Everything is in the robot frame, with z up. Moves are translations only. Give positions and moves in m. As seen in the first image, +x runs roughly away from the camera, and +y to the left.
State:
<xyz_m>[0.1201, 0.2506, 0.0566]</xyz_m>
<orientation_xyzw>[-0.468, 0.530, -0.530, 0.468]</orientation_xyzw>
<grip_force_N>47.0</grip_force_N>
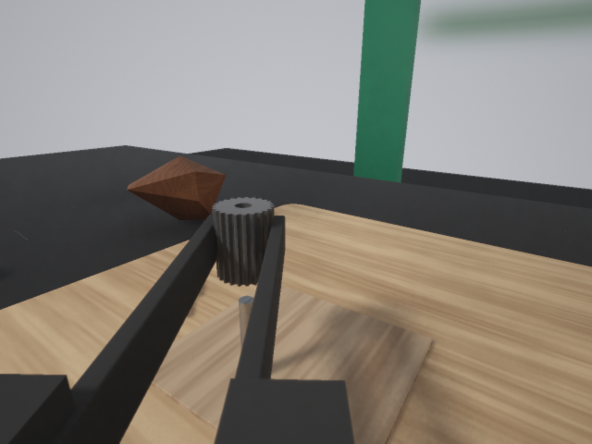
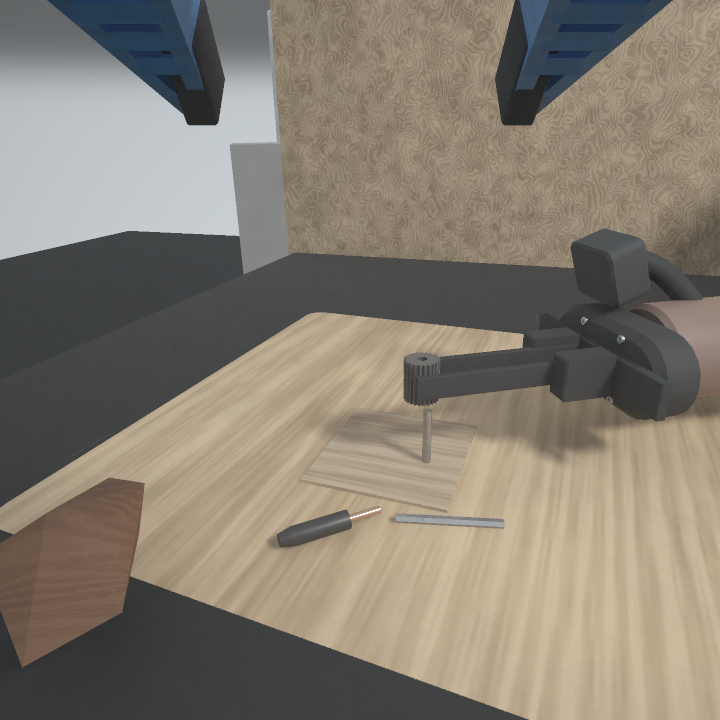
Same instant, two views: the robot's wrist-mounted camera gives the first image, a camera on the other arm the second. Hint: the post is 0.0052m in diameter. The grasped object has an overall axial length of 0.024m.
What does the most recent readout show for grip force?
47.0 N
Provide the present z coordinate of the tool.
0.0566 m
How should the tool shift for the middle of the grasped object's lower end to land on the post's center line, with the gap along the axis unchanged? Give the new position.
[0.1159, 0.2509, 0.0566]
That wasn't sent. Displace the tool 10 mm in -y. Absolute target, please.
[0.1201, 0.2406, 0.0566]
